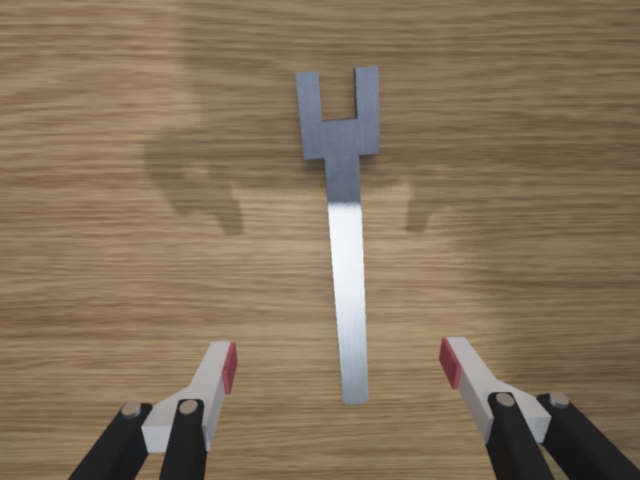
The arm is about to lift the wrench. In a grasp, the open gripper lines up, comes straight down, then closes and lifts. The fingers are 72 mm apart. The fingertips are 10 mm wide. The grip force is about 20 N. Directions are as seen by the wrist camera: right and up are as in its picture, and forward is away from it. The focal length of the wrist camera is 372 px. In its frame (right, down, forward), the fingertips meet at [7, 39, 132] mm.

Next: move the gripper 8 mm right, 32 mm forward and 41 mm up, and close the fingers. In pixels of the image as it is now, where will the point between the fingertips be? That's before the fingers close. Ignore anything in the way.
[353, 235]

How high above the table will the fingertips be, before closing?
13 mm

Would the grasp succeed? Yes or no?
No

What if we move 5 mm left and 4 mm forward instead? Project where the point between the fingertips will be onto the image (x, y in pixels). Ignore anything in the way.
[324, 347]

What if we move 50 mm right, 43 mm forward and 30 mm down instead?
[441, 387]

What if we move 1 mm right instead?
[342, 350]

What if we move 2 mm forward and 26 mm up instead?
[338, 277]

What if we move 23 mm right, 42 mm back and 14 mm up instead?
[442, 346]

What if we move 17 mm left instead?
[290, 350]
